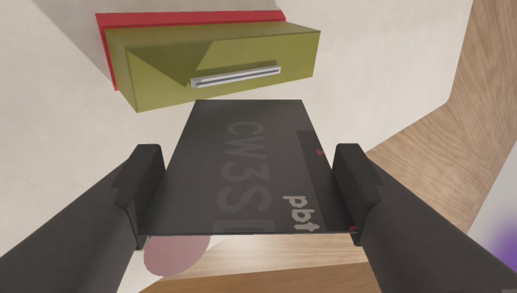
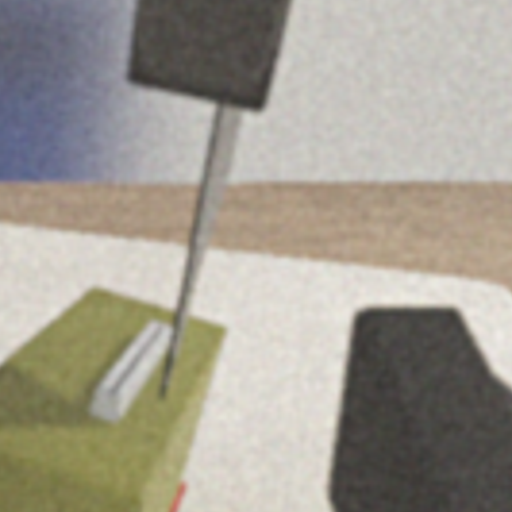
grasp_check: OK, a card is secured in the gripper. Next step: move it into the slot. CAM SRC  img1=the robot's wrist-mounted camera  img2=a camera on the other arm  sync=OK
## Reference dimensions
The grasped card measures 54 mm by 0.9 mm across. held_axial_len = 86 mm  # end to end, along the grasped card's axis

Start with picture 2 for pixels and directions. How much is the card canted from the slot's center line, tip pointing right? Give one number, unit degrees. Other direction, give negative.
+4
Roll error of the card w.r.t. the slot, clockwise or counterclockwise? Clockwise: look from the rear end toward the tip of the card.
Counterclockwise
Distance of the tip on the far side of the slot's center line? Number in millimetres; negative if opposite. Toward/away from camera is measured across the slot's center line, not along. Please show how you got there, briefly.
Picture 2: tip at (197, 274), slot at (139, 355)
Picture 1: tip at (249, 100), slot at (241, 76)
Let g be the gap along the axis, d the offset away from picture 2's camera, and s the offset to the right in picture 2
s ≈ 5.4 mm
In picture 2 it looks 15.1 mm out along the axis: 0.97 g + 0.24 d = 15.1
In picture 1 it looks 8.4 mm across the axis (down is positive): -0.58 d + 0.81 s = 8.4
Solving: g = 17.3 mm, d = -6.9 mm
So: -6.9
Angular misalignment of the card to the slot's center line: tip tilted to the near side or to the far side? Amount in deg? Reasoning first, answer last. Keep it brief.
If it were straight, the card would be seen about 80° from end-on
It's seen about 45° from end-on
Its rear end leans 80 - 45 = 35° to the near side, so its tip points to the far side
So: Far side, 35°
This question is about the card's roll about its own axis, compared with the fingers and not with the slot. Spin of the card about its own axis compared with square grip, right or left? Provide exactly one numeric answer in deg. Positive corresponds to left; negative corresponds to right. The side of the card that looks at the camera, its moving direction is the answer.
0
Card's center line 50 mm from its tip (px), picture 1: (249, 153)
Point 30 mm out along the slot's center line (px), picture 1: (275, 95)
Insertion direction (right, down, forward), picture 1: [-0.59, -0.47, 0.65]
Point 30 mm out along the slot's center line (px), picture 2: (189, 184)
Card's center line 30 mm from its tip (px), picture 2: (227, 128)
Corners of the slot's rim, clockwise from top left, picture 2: (157, 325), (164, 328), (116, 393), (107, 390)
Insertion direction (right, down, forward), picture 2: [-0.26, 0.94, 0.23]
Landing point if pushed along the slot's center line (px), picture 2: (167, 374)
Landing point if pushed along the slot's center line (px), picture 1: (231, 88)
